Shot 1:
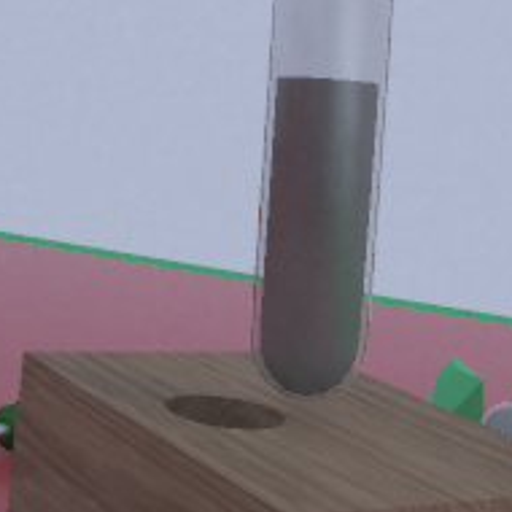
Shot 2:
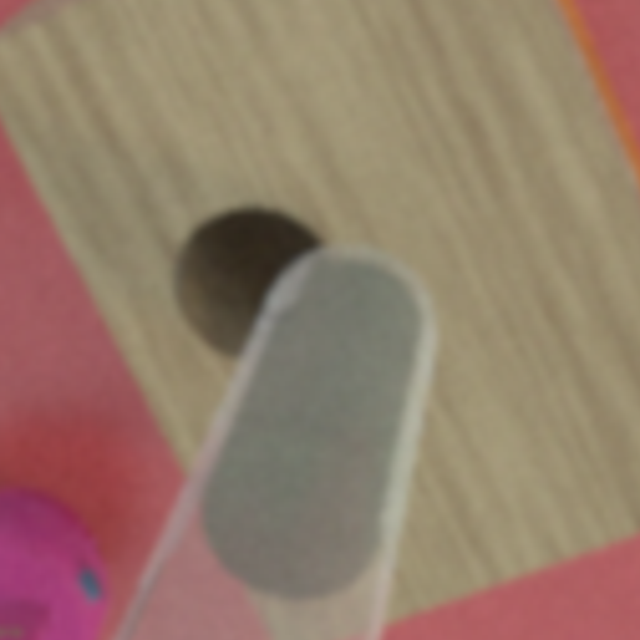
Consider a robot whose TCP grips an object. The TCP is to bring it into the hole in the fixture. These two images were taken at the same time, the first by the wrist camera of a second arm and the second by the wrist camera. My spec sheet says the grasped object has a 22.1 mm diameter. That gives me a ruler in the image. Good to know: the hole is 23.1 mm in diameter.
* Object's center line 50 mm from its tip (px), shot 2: (304, 473)
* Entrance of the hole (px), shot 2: (254, 285)
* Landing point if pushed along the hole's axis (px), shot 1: (301, 419)
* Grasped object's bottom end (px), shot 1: (304, 397)
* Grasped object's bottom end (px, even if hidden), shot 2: (359, 300)
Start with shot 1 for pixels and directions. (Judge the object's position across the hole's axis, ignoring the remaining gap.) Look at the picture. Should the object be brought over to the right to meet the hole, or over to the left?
left
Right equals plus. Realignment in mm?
-14.4 mm
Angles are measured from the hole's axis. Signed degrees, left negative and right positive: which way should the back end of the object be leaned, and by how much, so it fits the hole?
+4°
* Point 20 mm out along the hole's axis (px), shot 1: (239, 308)
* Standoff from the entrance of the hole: 4.3 mm
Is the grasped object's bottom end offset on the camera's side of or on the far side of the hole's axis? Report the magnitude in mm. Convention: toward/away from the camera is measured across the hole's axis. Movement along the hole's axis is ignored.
Far side, 2.4 mm
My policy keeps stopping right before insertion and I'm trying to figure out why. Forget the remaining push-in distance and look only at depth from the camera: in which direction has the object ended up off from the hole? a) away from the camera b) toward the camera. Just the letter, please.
a
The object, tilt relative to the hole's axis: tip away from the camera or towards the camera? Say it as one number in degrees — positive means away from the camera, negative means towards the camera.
+1
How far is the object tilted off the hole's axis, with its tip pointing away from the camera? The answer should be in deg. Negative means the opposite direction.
+1
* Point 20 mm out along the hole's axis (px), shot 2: (237, 341)
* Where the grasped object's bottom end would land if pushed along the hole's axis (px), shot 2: (361, 288)
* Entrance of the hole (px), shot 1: (225, 411)
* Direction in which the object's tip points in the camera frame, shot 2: [0.19, -0.27, 0.94]
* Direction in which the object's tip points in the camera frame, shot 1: [-0.06, 0.99, 0.13]
